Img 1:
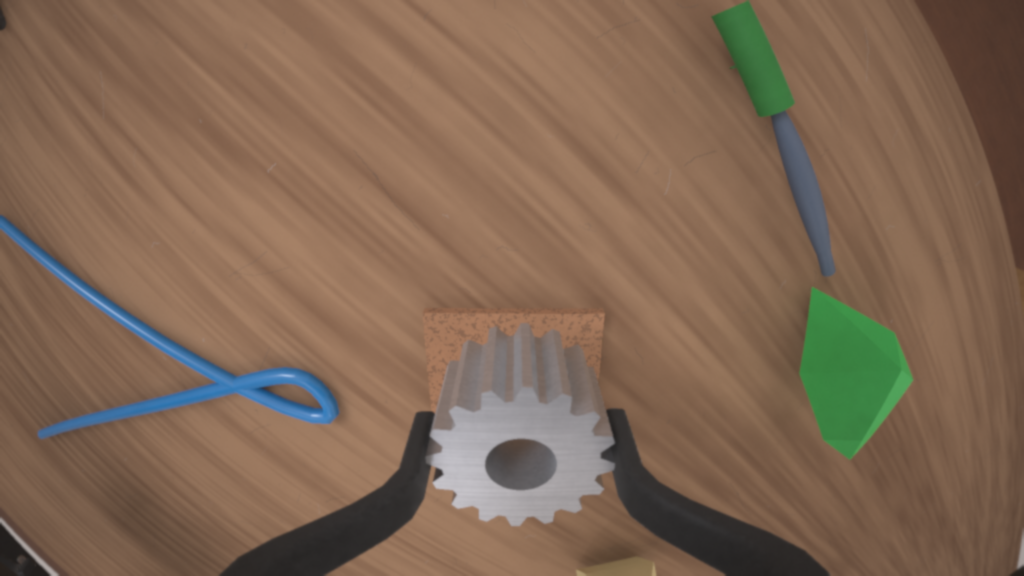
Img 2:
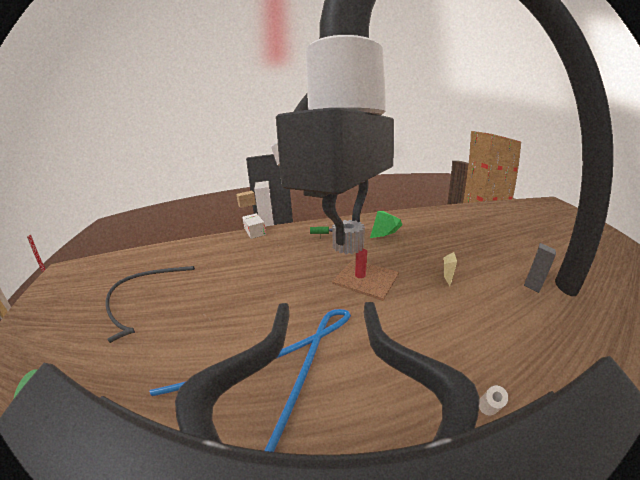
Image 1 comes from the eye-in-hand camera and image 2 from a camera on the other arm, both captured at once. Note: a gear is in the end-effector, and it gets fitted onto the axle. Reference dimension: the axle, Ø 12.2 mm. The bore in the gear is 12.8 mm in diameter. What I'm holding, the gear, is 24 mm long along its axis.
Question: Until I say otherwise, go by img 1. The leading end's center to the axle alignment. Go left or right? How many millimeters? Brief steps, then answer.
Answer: Leading end at (520, 392), axle at (509, 450)
Gap along the axis ≈ 0.2 mm
Pushed straight on, it lands at (520, 392)
Its miss has a component of 10.6 px right
Scale that way ≈ 4.38 px/mm
Offset = 10.6 / 4.38 = 2.4 mm
Answer: left, 2.4 mm
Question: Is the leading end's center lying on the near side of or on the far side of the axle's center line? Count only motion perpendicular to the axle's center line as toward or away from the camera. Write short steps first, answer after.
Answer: Img 1: leading end at (520, 392), axle at (509, 450)
Img 2: leading end at (348, 246), axle at (361, 251)
Let g be the gap along the axis, d the offset away from img 1's camera, and s the offset to the right in img 1
s ≈ 2.4 mm
In img 1 it looks -12.7 mm out along the axis: 0.65 g + 0.76 d - 0.01 s = -12.7
In img 2 it looks 4.5 mm out along the axis: 0.87 g - 0.2 d + 0.46 s = 4.5
Solving: g = 0.1 mm, d = -16.7 mm
Answer: near side
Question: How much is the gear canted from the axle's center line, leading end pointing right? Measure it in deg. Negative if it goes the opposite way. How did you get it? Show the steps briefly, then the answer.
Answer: Leading end at (520, 392)
20 mm back along its center line: (520, 452)
If it were straight, that would be at (520, 452)
The difference has a component of 0.0 px left
At about 5.46 px/mm, that's 0.0 / 5.46 = 0.0 mm
Its back end leans asin(0.0 / 20) = 0° that way
Answer: 0
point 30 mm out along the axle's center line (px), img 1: (506, 549)
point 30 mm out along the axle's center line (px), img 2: (362, 224)
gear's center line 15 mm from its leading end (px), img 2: (348, 233)
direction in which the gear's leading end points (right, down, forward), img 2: [0.05, 0.89, 0.46]
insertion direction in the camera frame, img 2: [0.05, 0.89, 0.46]
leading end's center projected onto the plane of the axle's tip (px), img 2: (348, 246)
